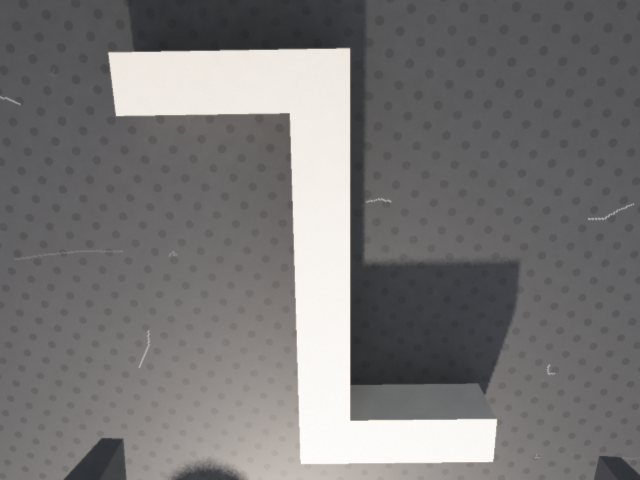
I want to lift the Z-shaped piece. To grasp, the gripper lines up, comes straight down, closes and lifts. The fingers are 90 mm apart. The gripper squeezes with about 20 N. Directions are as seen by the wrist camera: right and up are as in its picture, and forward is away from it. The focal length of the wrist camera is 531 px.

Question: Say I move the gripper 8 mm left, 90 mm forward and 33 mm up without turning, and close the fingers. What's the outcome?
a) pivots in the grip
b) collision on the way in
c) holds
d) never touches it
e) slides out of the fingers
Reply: c

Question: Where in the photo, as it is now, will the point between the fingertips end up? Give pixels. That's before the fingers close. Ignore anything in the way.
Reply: [319, 272]

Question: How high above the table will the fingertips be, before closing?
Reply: 22 mm

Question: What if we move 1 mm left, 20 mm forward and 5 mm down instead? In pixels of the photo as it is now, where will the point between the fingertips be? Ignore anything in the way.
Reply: [349, 454]

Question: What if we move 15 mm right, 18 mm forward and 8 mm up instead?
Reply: [420, 399]
